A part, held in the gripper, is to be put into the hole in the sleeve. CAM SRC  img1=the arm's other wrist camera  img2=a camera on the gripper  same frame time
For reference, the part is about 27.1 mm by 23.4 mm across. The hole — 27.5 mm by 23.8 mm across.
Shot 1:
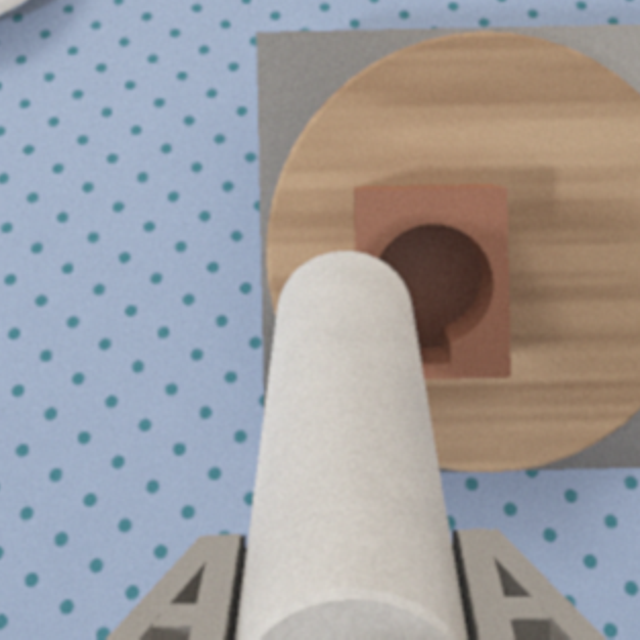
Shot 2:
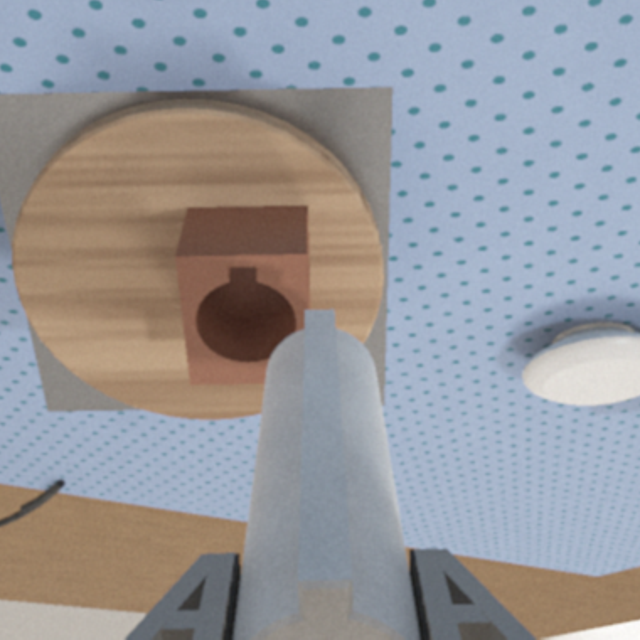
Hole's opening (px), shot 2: (246, 322)
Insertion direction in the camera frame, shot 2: [-0.01, -0.51, 0.86]
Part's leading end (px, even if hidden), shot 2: (321, 377)
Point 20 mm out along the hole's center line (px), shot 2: (240, 377)
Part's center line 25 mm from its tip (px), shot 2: (322, 432)
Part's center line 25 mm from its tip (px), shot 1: (346, 379)
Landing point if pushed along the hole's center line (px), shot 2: (320, 315)
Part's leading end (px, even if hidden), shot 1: (344, 312)
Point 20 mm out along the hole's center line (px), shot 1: (443, 298)
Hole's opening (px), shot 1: (433, 284)
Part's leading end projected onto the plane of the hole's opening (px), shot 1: (343, 295)
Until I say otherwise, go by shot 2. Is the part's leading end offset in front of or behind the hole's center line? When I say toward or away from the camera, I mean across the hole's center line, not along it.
In front
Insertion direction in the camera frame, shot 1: [-0.01, 0.00, 1.00]
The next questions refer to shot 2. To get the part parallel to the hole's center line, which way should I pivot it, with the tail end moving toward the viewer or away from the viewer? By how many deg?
15 degrees away
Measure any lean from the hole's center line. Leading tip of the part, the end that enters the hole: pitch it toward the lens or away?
Toward the lens
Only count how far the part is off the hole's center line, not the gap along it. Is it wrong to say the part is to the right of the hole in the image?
No
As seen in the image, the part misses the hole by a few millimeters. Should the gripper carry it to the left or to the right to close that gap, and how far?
To the left, 17.4 mm
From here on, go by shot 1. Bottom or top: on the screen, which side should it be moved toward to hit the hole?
top
